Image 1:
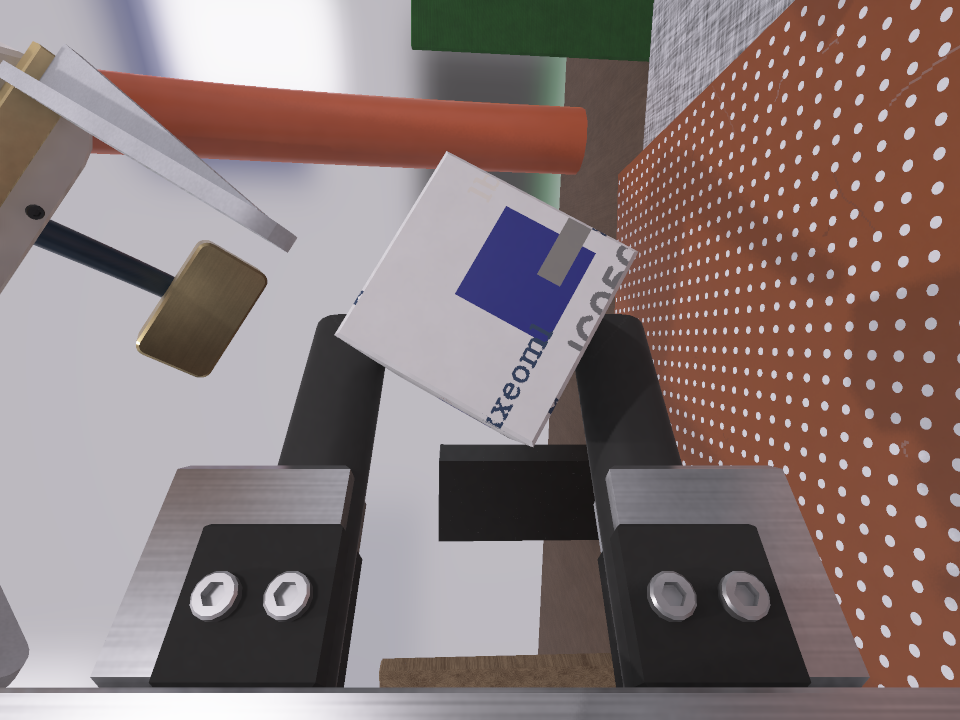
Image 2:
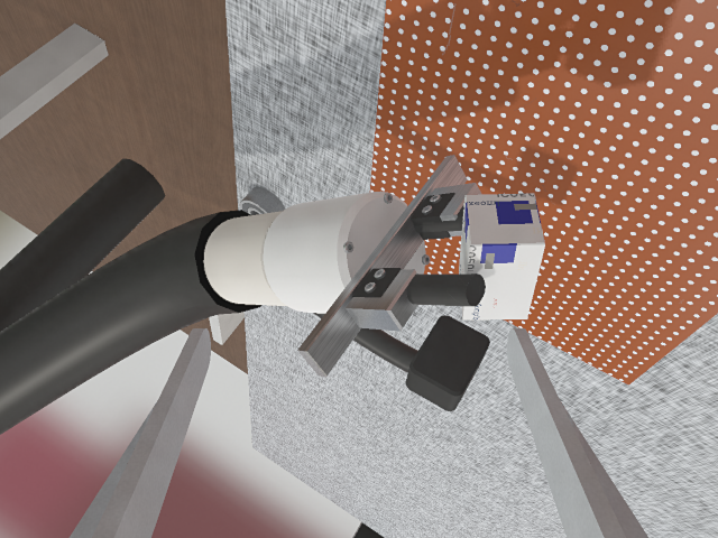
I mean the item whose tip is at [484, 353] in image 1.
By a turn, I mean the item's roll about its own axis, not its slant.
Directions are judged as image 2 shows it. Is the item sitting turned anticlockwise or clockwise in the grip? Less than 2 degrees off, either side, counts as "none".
Anticlockwise

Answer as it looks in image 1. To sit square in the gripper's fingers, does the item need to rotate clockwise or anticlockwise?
Anticlockwise

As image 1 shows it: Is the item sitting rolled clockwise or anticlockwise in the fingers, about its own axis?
Clockwise
